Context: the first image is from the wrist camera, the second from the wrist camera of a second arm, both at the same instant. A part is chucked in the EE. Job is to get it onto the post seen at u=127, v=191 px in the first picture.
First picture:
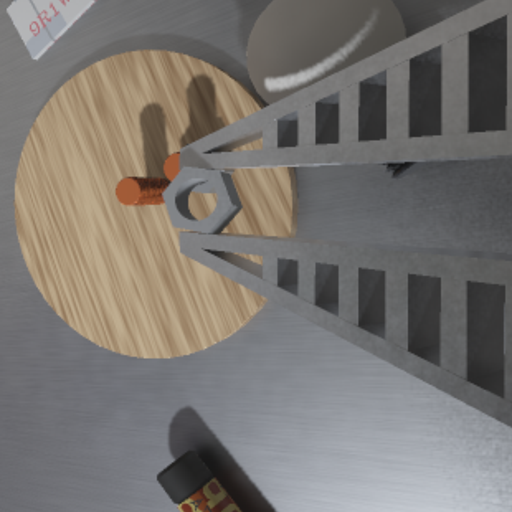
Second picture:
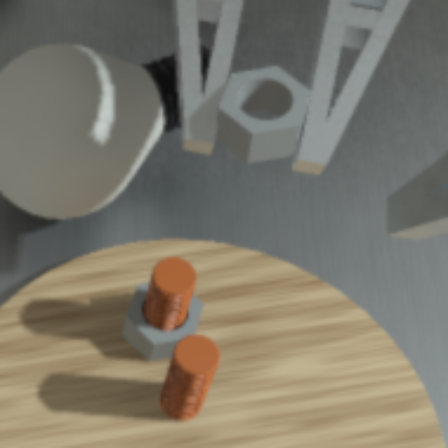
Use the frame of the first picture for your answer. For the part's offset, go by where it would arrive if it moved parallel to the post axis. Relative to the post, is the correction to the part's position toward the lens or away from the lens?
Away from the lens
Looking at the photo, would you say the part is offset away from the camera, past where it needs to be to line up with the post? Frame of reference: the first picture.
No
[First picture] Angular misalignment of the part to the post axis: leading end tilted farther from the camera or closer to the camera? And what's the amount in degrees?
3.3 degrees farther
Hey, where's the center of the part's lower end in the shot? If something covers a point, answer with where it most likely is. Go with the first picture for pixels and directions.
(208, 201)
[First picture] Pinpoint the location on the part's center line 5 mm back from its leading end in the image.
(199, 200)
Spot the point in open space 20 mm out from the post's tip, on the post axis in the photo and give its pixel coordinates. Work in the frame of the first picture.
(85, 192)
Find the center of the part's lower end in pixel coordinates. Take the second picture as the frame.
(259, 131)
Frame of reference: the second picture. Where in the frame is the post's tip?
(197, 353)
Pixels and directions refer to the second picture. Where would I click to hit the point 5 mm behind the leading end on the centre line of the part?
(263, 107)
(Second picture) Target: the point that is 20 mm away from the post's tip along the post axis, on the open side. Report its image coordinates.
(219, 289)
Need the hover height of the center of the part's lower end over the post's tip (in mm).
19.7
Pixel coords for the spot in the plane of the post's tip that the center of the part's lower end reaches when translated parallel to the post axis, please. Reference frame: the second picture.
(234, 205)
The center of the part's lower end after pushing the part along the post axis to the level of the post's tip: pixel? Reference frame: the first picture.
(243, 200)
